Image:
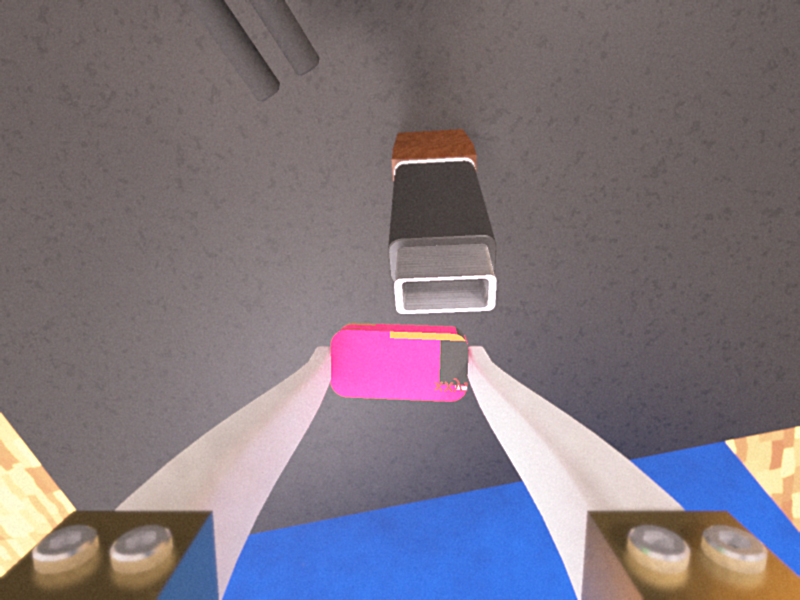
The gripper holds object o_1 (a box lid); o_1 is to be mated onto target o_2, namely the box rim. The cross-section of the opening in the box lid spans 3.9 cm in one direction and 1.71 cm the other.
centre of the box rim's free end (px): (445, 294)
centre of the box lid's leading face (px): (401, 355)
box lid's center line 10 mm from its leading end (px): (399, 363)
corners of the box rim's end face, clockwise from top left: (394, 279), (496, 275), (494, 309), (397, 313)
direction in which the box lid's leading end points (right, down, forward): [0.06, -0.13, 0.99]
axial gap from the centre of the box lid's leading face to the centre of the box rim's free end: 28 mm
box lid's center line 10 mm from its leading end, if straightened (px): (400, 376)
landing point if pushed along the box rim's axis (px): (402, 307)
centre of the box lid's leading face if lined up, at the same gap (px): (449, 342)
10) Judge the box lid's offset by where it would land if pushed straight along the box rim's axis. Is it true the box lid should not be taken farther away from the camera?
Yes
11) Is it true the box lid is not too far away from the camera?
No
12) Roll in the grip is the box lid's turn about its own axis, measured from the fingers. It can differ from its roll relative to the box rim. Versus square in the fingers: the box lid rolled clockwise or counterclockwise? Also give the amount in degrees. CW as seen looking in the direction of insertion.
clockwise, 1°
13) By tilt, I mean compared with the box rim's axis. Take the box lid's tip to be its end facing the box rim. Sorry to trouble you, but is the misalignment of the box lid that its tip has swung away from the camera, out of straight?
Yes
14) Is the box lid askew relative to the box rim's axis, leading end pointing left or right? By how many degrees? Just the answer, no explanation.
right, 1°
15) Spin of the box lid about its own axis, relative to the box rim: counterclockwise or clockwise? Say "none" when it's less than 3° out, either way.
clockwise
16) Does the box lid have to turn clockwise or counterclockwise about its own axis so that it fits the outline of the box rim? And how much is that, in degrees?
counterclockwise, 4°
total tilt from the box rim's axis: 28°
